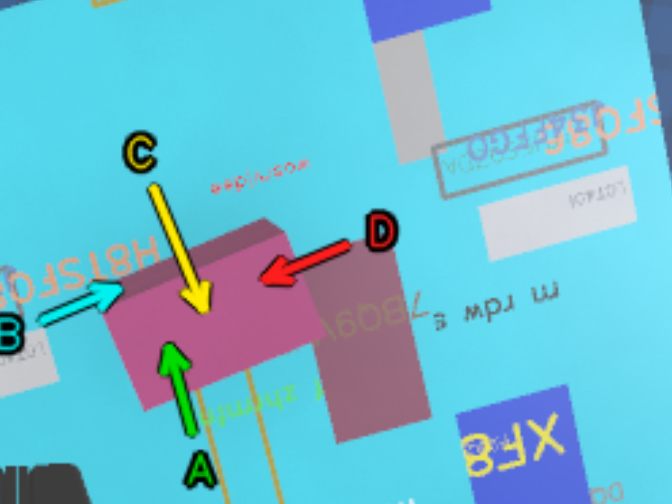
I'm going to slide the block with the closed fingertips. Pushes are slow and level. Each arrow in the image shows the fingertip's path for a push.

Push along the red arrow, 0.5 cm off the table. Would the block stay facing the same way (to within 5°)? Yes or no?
Yes
